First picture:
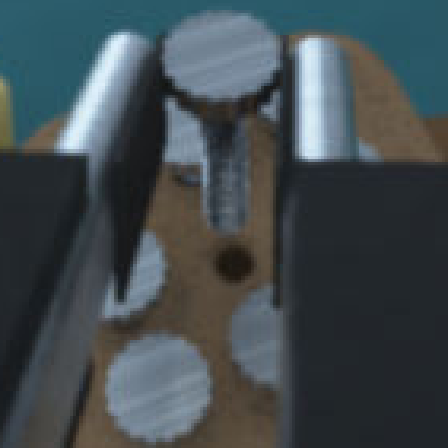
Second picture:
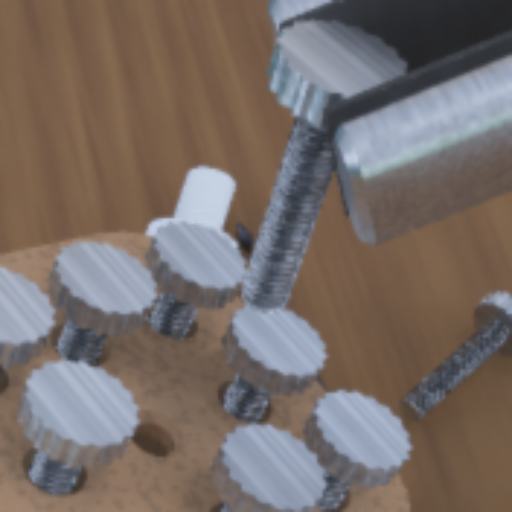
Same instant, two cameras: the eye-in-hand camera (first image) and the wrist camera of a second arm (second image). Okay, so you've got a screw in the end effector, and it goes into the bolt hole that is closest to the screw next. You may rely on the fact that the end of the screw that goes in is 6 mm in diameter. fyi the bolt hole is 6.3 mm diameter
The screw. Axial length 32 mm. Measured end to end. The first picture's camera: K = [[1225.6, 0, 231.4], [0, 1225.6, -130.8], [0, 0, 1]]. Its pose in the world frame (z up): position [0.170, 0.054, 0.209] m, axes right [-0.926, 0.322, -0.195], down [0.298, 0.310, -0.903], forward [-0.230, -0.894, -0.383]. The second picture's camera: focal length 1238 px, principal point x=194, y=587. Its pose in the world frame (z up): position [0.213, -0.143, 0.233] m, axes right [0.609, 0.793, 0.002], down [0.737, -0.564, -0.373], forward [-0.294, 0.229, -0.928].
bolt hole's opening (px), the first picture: x=234, y=259
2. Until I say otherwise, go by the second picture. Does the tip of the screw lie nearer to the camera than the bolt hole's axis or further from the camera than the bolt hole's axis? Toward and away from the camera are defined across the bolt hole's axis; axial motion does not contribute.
further
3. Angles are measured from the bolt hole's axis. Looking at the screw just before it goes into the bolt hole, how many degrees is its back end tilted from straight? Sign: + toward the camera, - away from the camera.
+5°
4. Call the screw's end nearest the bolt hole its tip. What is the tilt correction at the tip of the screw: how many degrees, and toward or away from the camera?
5° toward the camera
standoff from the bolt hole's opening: 25.4 mm
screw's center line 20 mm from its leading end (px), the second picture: x=309, y=160
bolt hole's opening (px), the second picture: x=156, y=433
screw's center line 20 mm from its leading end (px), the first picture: x=223, y=121
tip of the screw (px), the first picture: x=226, y=216
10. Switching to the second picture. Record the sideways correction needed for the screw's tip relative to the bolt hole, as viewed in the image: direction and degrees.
Left, 7°
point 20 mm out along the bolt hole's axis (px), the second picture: x=208, y=326
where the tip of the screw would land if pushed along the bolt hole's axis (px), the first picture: x=232, y=293
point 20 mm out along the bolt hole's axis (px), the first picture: x=230, y=198
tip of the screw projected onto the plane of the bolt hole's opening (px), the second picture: x=191, y=435
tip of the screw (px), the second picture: x=263, y=298
